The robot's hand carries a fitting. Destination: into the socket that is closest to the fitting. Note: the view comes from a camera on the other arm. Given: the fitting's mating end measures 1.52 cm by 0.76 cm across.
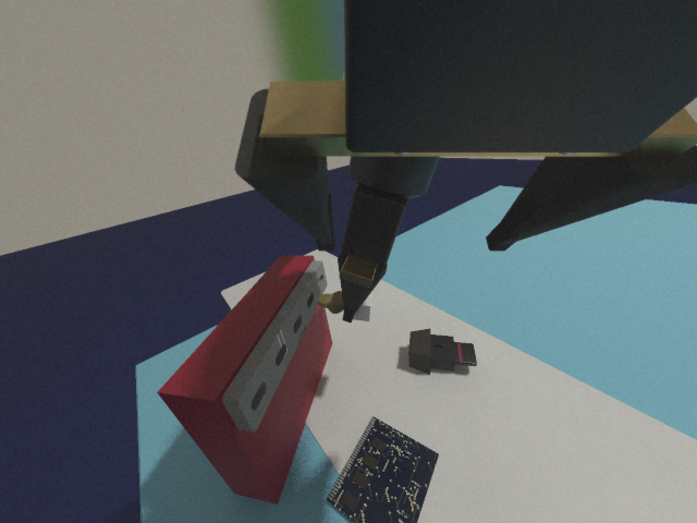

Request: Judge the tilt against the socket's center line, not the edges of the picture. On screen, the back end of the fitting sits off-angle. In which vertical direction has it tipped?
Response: Down
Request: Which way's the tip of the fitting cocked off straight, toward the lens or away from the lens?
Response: Toward
